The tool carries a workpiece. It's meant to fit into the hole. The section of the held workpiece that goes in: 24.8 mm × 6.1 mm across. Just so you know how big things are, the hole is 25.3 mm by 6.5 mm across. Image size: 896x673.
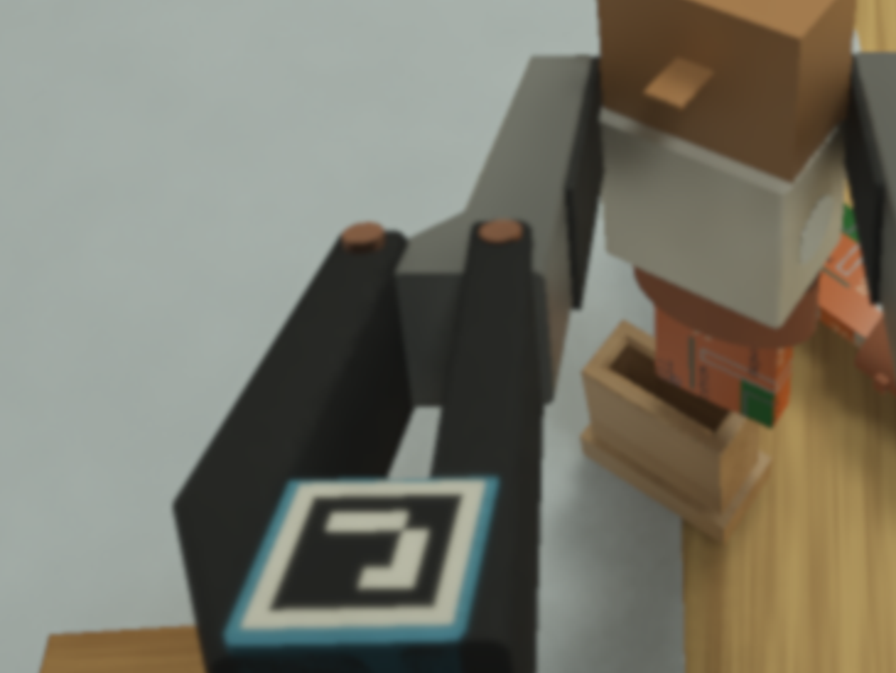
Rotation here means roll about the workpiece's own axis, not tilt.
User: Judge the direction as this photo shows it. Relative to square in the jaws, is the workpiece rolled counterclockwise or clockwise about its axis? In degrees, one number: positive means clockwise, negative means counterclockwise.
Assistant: 30
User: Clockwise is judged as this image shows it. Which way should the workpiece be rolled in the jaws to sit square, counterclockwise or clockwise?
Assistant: counterclockwise
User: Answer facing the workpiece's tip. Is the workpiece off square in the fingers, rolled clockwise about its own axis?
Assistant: no
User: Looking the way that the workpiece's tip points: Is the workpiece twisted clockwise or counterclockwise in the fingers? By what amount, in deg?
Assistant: clockwise, 30°
